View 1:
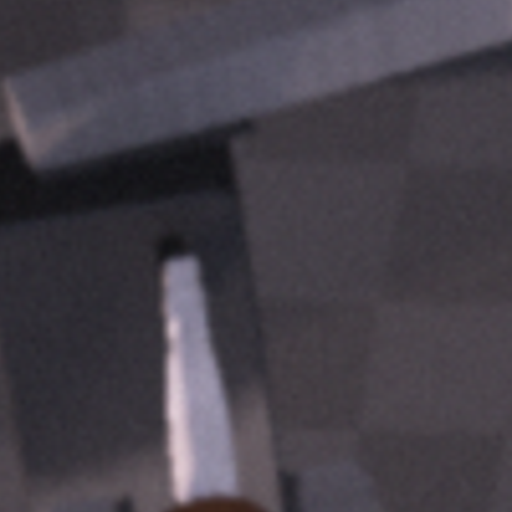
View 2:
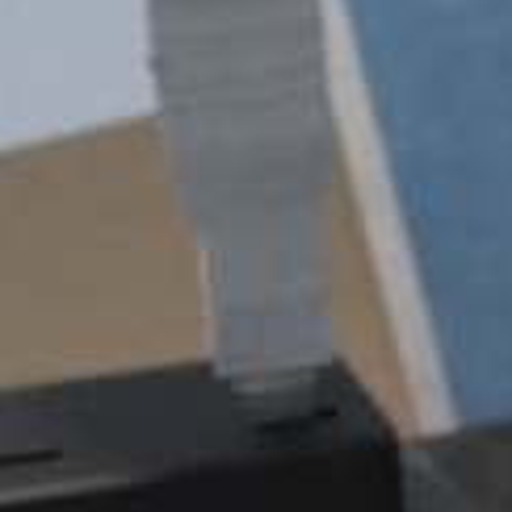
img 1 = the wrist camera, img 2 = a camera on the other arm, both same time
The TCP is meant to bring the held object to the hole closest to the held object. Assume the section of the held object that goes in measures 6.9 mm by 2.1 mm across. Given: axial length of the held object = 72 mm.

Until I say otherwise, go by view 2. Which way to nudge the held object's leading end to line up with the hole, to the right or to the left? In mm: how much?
2 mm right

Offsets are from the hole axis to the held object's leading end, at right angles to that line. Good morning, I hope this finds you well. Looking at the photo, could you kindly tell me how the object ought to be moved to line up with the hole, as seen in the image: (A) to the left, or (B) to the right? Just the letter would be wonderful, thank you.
B

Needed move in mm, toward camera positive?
-1 mm

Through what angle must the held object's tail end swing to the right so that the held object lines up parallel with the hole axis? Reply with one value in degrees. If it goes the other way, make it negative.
0.0
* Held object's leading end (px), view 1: (183, 284)
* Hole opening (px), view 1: (175, 268)
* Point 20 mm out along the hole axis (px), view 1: (184, 359)
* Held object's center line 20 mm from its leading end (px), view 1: (193, 377)
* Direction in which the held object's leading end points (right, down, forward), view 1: [-0.11, -0.31, 0.94]
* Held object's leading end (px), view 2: (279, 416)
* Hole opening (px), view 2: (298, 416)
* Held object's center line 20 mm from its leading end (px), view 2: (255, 204)
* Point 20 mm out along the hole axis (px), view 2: (275, 204)
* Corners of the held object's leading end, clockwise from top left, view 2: (240, 417), (315, 407), (319, 415), (243, 426)
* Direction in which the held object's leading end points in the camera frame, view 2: [0.13, 0.98, 0.15]
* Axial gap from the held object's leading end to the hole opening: 0 mm
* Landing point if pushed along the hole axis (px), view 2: (280, 421)
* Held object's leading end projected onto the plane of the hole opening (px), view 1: (183, 282)
